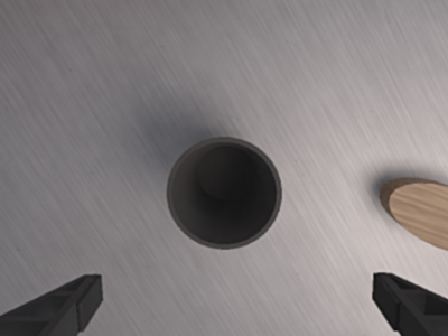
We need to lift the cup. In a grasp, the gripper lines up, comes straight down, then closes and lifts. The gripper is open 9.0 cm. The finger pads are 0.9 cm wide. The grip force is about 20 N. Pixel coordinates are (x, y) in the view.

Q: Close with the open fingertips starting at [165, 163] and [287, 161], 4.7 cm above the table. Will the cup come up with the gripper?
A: Yes.
